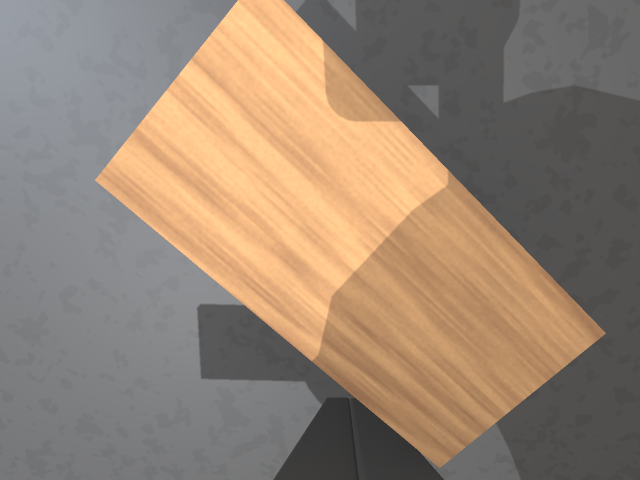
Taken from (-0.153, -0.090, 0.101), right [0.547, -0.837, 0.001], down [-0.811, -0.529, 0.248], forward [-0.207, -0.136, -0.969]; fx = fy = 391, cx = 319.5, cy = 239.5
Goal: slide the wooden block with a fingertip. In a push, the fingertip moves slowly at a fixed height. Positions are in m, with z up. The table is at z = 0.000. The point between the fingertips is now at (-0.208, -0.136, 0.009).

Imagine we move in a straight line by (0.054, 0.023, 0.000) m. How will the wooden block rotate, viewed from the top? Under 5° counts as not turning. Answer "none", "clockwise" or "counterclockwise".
counterclockwise

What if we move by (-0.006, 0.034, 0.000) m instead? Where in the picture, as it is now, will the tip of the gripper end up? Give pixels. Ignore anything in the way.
(230, 366)

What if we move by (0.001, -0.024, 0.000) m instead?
(419, 449)
